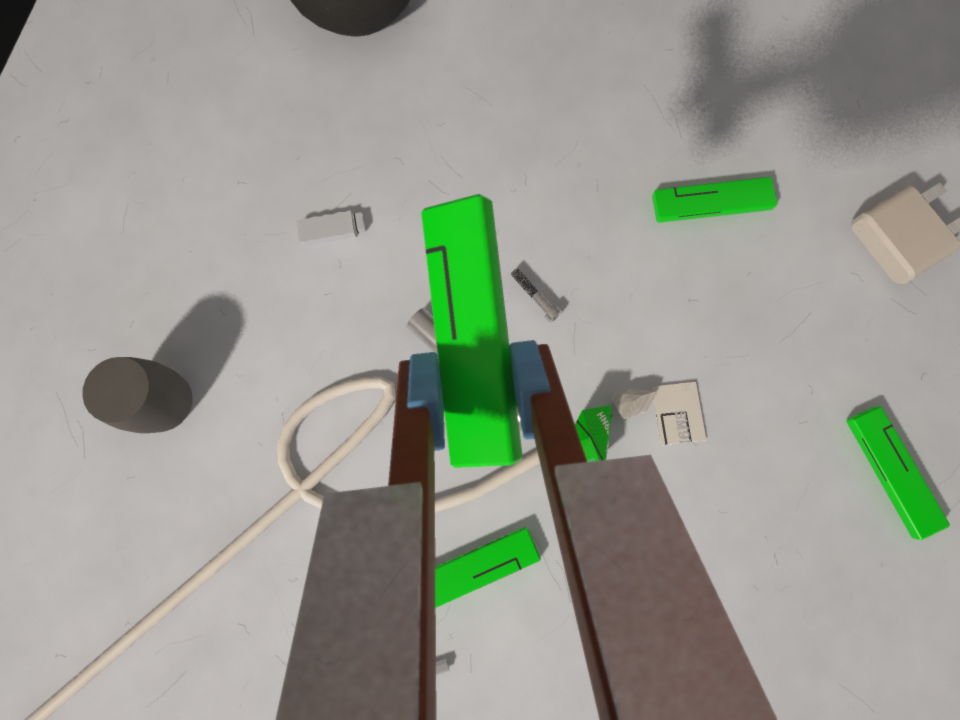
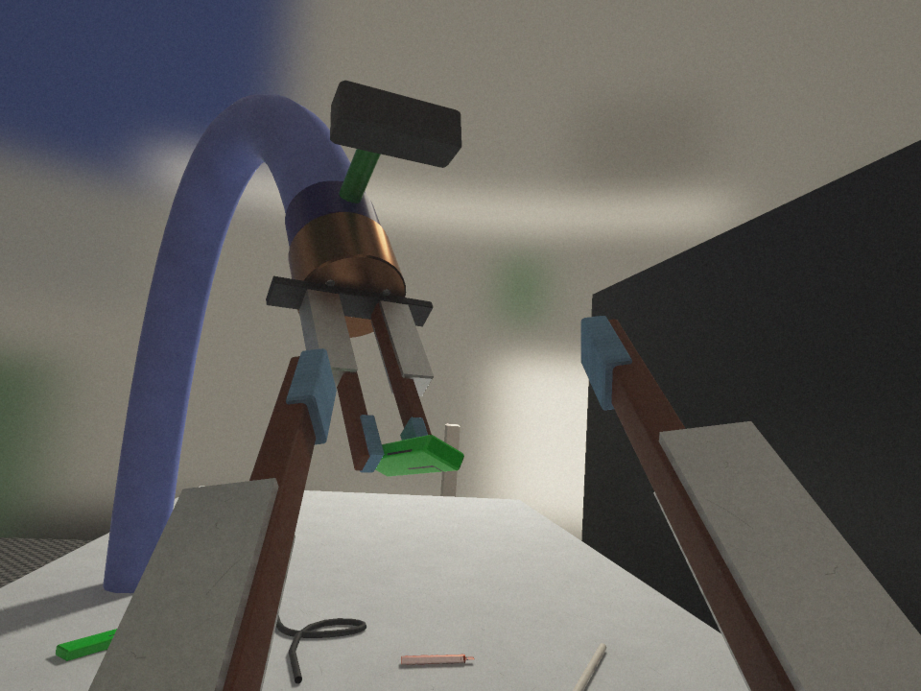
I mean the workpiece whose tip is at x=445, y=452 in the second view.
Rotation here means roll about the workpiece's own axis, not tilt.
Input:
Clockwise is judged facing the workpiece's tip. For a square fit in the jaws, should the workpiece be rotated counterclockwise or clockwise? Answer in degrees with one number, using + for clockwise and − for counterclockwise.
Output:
-26
